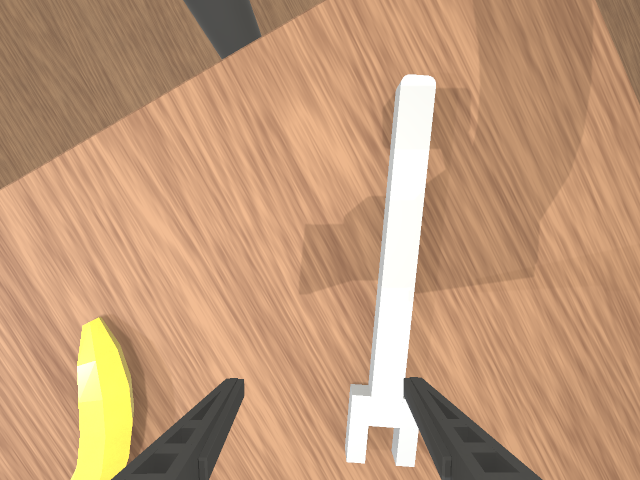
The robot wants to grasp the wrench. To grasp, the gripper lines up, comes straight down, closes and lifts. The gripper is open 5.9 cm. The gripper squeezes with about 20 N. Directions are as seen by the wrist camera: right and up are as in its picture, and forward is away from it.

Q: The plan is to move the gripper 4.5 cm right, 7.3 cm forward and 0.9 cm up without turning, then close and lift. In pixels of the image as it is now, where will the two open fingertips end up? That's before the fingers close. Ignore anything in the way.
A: [346, 312] and [440, 312]

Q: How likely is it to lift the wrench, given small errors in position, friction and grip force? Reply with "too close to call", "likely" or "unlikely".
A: too close to call

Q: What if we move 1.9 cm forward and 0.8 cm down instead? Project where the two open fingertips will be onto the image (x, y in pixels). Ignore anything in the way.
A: [255, 382] and [390, 382]

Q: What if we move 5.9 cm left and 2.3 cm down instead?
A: [85, 448] and [243, 448]
